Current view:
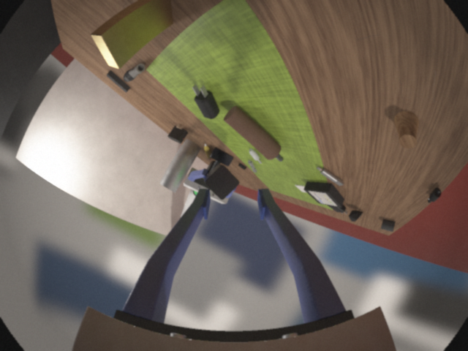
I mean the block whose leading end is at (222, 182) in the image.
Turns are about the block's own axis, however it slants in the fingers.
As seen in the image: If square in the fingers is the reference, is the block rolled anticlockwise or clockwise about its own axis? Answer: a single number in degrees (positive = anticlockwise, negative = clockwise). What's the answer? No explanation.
-19
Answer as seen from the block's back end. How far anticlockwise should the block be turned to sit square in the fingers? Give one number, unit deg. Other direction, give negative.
-19
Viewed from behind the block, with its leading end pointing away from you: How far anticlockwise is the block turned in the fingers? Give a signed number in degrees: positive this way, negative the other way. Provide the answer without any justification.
19
